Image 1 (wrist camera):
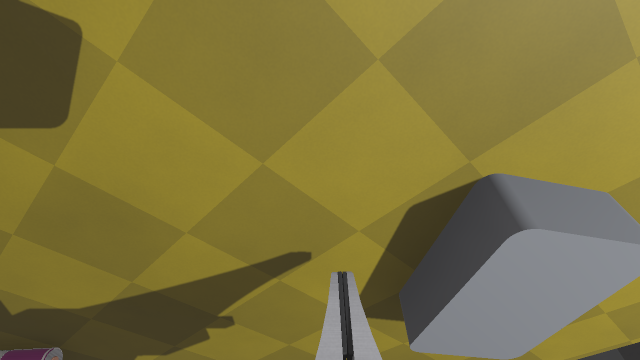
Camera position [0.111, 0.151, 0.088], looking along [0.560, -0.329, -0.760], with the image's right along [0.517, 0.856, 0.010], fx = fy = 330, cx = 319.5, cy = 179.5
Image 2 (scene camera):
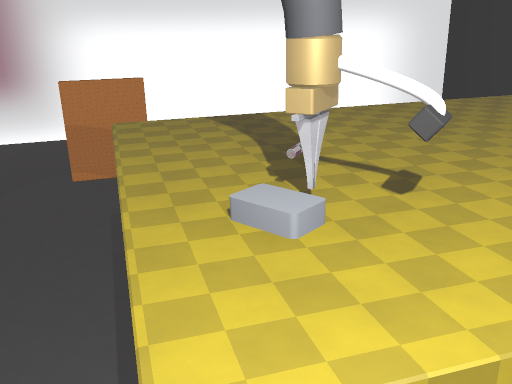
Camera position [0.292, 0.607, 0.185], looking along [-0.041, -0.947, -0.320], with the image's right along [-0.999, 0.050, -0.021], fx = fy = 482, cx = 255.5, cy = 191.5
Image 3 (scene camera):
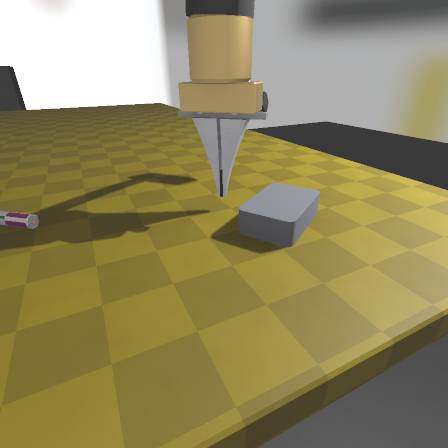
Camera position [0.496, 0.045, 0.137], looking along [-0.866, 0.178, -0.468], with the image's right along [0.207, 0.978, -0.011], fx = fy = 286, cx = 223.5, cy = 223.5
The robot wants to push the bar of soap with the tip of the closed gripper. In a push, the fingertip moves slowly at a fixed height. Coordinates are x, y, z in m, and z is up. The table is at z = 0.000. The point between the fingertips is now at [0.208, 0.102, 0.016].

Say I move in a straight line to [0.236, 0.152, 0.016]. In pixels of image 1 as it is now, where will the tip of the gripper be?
[492, 270]

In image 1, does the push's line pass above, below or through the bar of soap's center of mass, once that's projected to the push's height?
Above it

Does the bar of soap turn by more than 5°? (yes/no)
yes
